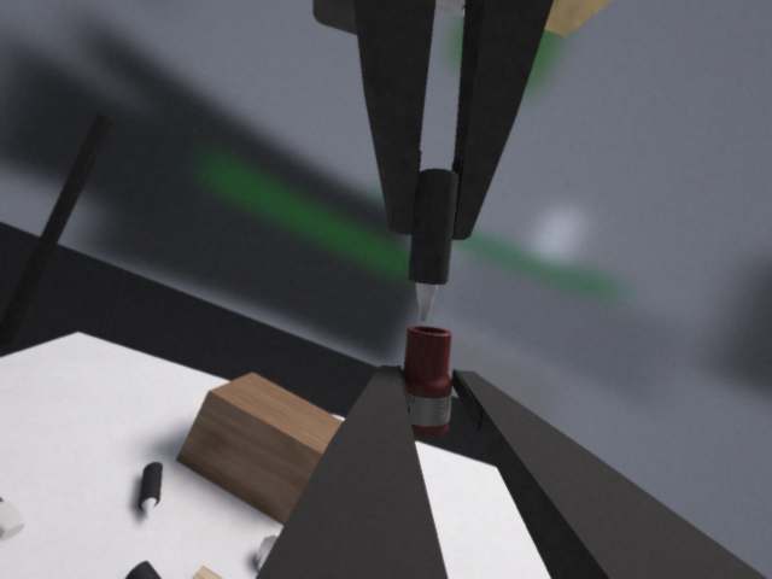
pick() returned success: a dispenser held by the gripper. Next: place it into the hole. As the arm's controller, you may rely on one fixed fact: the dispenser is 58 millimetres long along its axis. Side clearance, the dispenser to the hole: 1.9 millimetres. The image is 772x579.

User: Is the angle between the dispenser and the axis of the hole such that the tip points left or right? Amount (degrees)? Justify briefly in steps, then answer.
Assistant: Tip at [423, 320]
50 mm back along its center line: [435, 195]
If it were straight, that would be at [434, 197]
The difference has a component of 0.7 px right
At about 2.54 px/mm, that's 0.7 / 2.54 = 0.3 mm
Its rear end leans asin(0.3 / 50) = 0° that way
Answer: 0°
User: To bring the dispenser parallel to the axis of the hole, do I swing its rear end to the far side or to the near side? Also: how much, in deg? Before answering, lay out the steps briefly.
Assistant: If it were straight, the dispenser would be seen about 82° from end-on
It's seen about 78° from end-on
Its rear end leans 82 - 78 = 4° to the near side, so its tip points to the far side
Answer: far side, 4°
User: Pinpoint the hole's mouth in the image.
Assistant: [429, 330]
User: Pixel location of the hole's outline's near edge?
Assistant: [429, 333]
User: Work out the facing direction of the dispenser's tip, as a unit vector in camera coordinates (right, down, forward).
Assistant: [-0.08, 0.99, 0.11]
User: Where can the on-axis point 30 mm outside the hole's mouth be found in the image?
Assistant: [436, 257]
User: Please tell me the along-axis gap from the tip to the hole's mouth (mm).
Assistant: 3.9 mm
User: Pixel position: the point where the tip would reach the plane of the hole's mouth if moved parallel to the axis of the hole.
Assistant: [422, 329]
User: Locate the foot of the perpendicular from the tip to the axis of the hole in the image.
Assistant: [430, 320]
